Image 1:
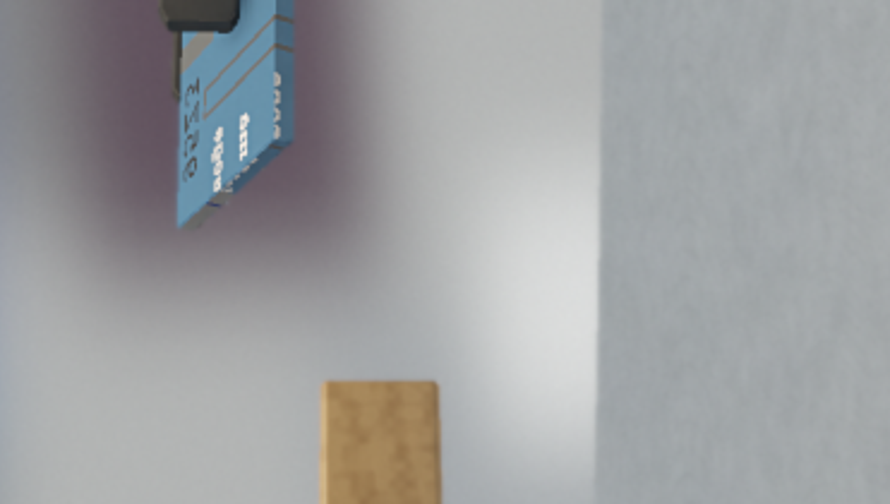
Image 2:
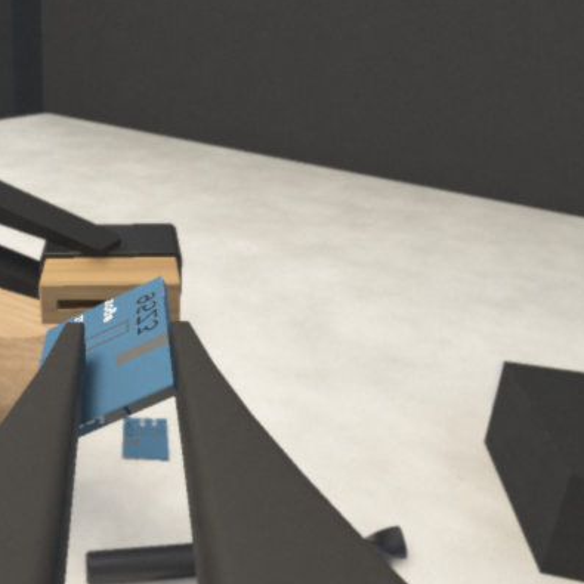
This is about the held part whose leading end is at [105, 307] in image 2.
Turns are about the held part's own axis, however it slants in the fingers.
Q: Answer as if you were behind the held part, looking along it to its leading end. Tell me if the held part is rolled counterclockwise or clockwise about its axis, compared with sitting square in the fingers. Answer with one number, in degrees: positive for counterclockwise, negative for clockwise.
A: 28
